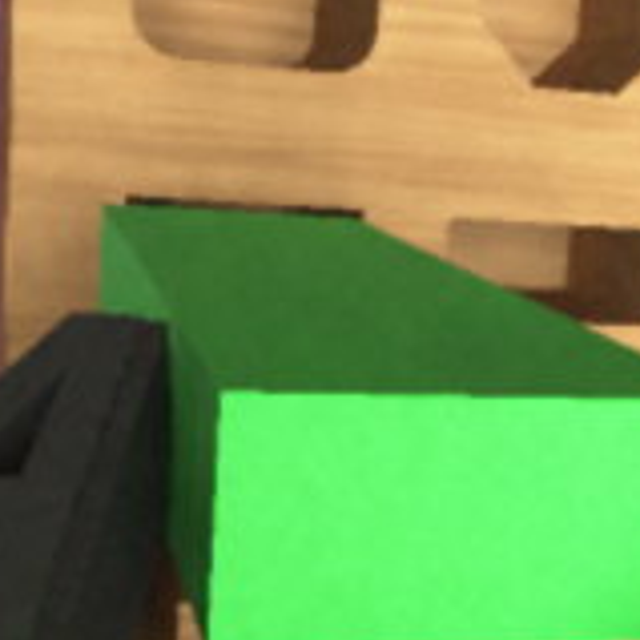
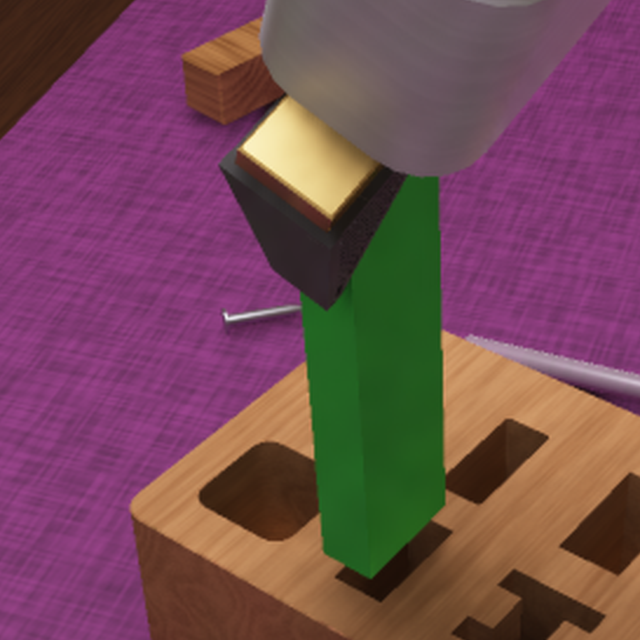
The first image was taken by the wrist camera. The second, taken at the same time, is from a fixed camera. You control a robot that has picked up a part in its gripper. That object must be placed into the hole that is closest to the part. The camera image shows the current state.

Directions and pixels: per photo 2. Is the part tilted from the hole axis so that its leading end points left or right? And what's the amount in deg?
right, 1°
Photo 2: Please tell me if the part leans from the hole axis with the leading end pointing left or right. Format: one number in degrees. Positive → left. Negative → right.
-1
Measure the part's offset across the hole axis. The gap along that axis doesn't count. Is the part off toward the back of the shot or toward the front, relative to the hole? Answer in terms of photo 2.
Toward the front
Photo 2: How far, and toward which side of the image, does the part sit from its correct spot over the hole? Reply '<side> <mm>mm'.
left 2.5mm
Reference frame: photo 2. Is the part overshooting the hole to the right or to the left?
left
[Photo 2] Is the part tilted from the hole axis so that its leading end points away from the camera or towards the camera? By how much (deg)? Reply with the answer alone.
away, 1°
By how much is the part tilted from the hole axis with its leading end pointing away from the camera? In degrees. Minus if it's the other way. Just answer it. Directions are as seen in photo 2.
+1
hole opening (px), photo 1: [245, 259]
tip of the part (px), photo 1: [231, 271]
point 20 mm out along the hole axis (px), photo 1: [272, 279]
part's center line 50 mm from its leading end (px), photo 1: [295, 334]
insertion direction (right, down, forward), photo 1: [-0.37, -0.19, 0.91]
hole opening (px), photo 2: [394, 554]
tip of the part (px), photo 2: [385, 529]
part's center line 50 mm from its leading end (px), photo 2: [377, 387]
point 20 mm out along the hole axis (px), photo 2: [393, 500]
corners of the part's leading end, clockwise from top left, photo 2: [323, 553], [398, 481], [445, 505], [370, 579]
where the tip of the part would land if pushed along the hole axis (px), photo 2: [386, 562]
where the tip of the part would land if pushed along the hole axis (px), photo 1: [215, 259]
